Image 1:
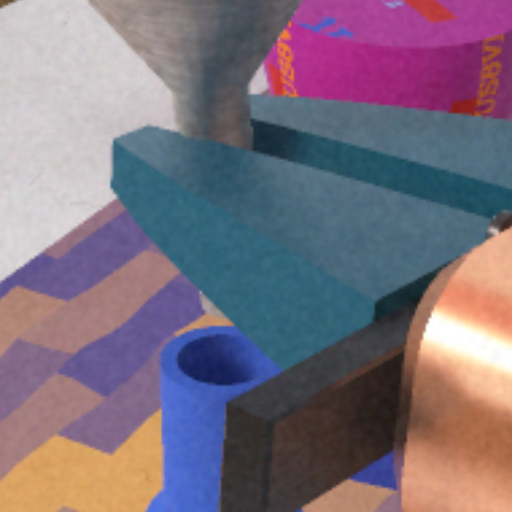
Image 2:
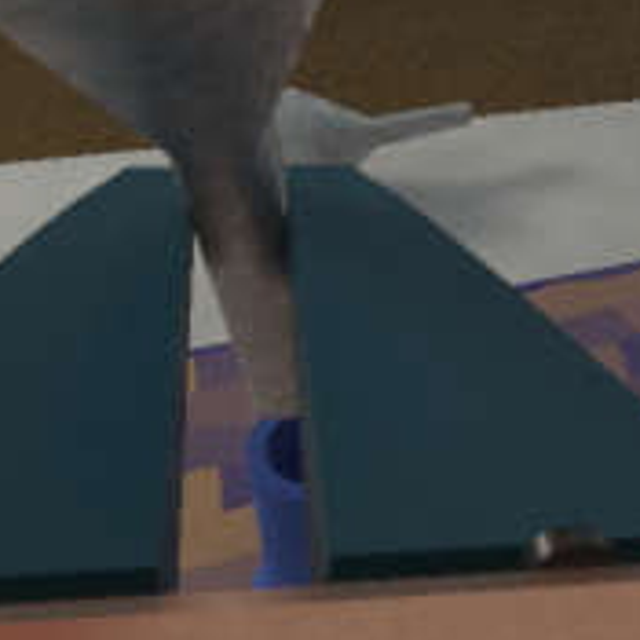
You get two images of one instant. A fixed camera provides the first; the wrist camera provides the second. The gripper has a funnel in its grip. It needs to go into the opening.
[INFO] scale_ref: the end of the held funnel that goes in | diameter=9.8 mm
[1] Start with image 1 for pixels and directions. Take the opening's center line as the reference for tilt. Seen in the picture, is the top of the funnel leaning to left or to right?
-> left

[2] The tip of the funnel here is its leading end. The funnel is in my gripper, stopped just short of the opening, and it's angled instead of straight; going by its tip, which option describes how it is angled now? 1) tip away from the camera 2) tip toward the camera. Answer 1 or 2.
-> 1

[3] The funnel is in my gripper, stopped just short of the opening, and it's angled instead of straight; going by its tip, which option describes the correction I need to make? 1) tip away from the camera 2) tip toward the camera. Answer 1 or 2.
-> 2

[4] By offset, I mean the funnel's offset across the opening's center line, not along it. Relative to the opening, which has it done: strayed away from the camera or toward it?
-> toward

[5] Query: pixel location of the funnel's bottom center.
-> [230, 301]

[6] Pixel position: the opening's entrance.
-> [223, 359]

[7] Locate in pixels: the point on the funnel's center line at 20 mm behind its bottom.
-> [218, 174]

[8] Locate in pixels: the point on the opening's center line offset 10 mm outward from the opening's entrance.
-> [222, 297]

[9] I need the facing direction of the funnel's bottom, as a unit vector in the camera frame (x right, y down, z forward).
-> [0.00, 0.73, 0.68]

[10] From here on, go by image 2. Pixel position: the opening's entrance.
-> [317, 443]

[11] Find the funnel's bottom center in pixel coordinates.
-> [286, 393]

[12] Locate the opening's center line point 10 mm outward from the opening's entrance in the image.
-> [310, 381]

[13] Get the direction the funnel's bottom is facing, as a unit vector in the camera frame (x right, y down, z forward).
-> [0.16, 0.85, 0.50]

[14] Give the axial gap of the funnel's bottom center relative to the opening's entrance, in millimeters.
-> 12

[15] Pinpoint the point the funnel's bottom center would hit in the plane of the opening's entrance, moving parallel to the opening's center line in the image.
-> [296, 469]

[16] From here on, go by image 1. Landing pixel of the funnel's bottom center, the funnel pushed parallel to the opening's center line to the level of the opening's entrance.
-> [231, 377]

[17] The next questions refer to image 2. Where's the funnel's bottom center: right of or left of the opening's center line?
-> left

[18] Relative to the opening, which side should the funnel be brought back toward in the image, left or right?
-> Right
